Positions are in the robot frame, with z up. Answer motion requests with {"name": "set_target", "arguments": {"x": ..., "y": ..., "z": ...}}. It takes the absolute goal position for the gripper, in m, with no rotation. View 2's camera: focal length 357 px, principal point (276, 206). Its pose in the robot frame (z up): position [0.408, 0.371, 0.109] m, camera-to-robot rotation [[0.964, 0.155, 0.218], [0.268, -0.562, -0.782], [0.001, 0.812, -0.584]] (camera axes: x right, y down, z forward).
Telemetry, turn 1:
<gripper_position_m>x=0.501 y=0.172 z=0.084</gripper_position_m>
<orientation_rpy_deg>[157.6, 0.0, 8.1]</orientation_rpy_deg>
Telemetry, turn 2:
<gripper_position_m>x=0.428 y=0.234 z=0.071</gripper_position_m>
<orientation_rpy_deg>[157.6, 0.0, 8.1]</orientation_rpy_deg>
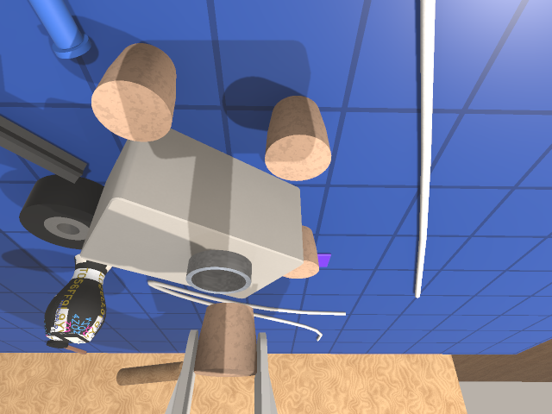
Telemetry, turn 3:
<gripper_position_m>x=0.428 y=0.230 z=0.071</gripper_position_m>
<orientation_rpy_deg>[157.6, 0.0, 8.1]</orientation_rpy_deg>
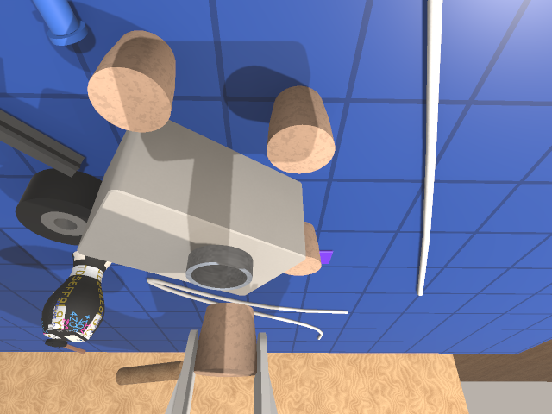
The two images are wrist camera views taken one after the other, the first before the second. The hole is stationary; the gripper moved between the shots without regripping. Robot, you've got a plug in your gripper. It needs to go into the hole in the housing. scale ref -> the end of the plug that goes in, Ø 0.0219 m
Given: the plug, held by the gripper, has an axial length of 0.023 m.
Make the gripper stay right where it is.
{"name": "set_target", "arguments": {"x": 0.428, "y": 0.230, "z": 0.071}}

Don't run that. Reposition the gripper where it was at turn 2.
{"name": "set_target", "arguments": {"x": 0.428, "y": 0.234, "z": 0.071}}
